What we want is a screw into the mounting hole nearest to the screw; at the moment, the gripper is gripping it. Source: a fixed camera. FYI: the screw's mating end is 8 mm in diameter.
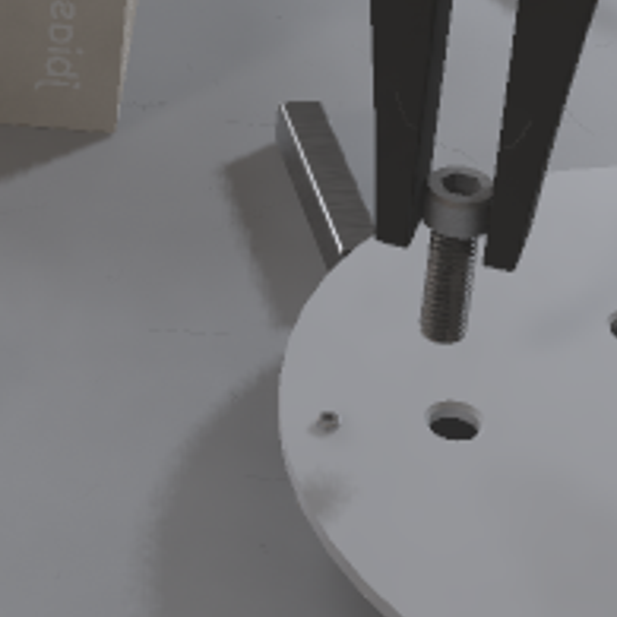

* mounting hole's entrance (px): (454, 420)
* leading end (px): (442, 331)
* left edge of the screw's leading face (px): (419, 327)
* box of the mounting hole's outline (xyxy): [428, 404, 480, 437]
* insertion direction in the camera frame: [-0.11, 0.93, 0.34]
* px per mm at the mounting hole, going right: 6.1
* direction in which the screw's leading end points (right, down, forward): [-0.11, 0.93, 0.34]
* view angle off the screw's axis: 55.2°
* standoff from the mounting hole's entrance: 14.8 mm
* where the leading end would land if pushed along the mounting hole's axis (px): (432, 406)
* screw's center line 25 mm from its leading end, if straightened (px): (459, 199)

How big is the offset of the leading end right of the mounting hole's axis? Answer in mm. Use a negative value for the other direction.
-3.9

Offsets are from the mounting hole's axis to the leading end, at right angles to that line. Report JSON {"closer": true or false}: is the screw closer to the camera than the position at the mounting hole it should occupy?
{"closer": false}
